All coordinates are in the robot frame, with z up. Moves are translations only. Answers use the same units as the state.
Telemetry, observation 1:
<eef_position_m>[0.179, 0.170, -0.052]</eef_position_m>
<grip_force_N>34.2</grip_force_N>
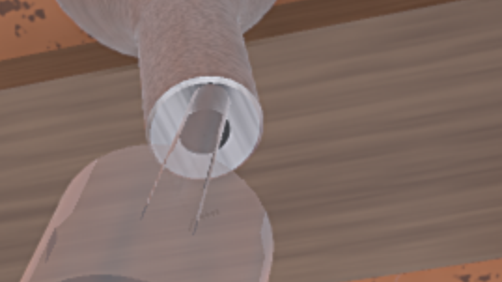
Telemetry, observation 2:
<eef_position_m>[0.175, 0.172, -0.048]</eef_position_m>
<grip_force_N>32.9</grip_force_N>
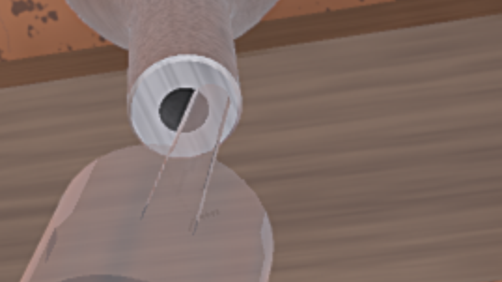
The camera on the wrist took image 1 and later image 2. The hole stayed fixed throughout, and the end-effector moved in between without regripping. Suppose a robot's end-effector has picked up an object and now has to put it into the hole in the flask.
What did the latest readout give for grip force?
32.9 N
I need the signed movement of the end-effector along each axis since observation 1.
[-0.004, 0.002, 0.004]
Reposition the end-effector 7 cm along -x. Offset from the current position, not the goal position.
[-0.070, 0.000, 0.000]
